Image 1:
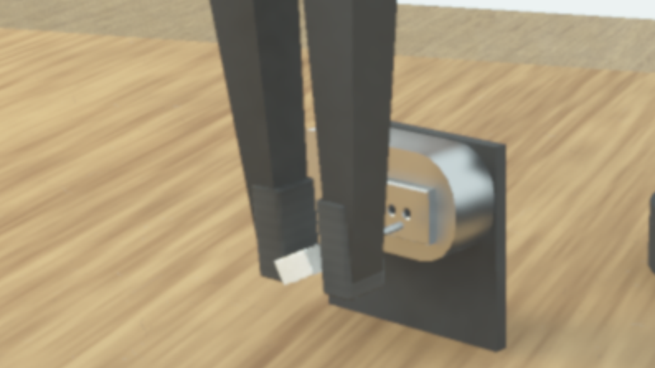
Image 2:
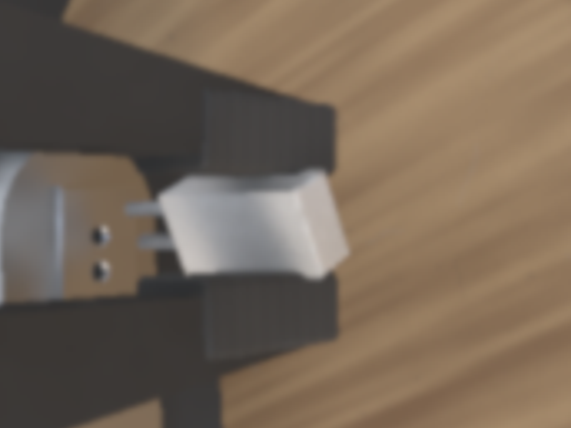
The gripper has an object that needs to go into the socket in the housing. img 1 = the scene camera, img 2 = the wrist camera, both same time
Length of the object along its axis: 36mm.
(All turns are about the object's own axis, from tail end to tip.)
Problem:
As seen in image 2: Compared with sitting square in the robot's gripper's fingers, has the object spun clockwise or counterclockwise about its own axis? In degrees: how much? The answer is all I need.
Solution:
26° counterclockwise
